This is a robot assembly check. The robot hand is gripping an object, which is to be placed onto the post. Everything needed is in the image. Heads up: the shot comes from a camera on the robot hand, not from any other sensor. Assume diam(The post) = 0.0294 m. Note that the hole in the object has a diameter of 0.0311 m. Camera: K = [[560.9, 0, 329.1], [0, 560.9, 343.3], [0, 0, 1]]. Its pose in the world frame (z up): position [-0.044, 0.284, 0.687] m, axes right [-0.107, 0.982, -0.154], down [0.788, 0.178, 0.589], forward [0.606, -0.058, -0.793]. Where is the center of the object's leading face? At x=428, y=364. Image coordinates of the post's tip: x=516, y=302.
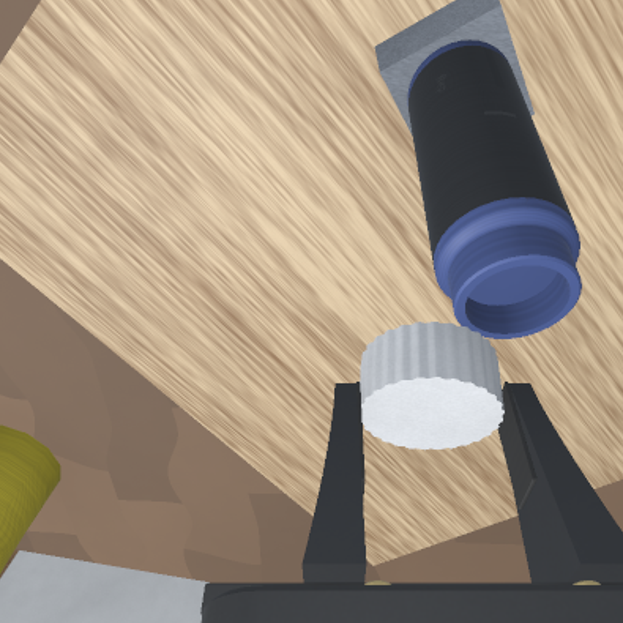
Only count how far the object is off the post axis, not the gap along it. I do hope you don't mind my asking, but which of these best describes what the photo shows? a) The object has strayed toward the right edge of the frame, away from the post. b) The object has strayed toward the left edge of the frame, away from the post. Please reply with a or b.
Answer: b
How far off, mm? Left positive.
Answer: 23.9 mm
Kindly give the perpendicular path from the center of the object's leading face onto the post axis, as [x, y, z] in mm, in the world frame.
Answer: [-21.8, 16.9, 2.6]
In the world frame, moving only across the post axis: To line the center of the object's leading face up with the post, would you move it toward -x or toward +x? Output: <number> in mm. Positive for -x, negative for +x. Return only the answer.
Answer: 21.8
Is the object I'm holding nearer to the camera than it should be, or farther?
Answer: It's farther than it should be.
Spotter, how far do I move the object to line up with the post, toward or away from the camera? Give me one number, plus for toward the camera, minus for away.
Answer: +14.0 mm
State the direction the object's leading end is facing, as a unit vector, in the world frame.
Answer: [-0.27, -0.10, -0.96]
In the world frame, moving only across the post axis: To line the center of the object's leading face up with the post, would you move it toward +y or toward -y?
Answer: +y
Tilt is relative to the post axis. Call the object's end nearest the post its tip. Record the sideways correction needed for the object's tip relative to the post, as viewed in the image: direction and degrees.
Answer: Left, 4.3°
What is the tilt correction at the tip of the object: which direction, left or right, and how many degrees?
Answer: Left, 4.3°
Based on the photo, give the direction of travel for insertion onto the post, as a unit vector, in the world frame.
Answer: [-0.25, -0.18, -0.95]
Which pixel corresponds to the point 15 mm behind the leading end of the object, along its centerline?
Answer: x=429, y=413
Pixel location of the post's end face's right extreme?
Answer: x=579, y=289
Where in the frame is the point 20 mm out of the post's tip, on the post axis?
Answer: x=535, y=371
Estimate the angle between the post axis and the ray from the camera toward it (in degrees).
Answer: 50.6°
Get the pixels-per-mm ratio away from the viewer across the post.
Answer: 2.7
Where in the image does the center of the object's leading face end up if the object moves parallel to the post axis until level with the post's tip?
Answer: x=426, y=354
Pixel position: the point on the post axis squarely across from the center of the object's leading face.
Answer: x=519, y=312
